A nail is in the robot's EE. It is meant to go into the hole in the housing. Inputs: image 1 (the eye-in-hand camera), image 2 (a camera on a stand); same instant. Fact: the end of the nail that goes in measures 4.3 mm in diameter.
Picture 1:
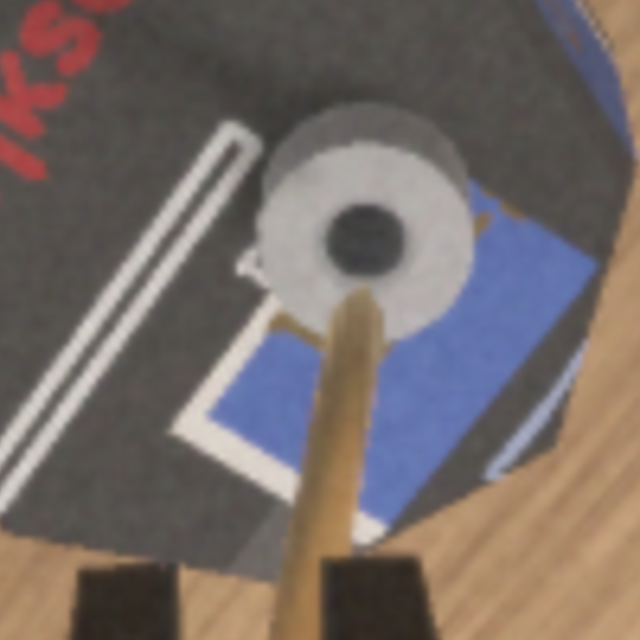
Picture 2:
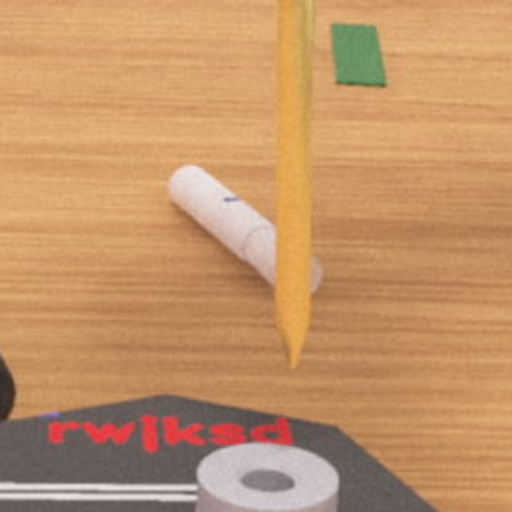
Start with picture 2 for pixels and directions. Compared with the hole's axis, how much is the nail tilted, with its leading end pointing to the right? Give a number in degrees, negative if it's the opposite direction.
3
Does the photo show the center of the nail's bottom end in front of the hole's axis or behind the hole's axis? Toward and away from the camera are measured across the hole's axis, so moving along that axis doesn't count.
behind
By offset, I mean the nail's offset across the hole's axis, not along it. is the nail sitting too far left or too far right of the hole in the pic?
too far right
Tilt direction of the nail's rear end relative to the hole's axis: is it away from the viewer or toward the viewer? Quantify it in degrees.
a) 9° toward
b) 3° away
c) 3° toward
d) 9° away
b
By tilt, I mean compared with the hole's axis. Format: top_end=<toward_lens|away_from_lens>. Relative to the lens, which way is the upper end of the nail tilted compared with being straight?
top_end=away_from_lens
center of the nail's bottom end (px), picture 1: (363, 286)
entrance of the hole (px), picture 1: (365, 246)
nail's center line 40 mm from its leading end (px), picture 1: (317, 552)
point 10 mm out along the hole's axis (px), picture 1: (365, 298)
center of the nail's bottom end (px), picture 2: (291, 369)
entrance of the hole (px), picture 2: (268, 475)
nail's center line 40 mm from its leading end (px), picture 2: (295, 50)
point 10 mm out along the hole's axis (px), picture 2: (272, 403)
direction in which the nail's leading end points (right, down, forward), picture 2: [0.01, 0.95, 0.32]
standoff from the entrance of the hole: 13.9 mm
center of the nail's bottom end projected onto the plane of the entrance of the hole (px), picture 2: (284, 469)
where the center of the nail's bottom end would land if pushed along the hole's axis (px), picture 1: (363, 213)
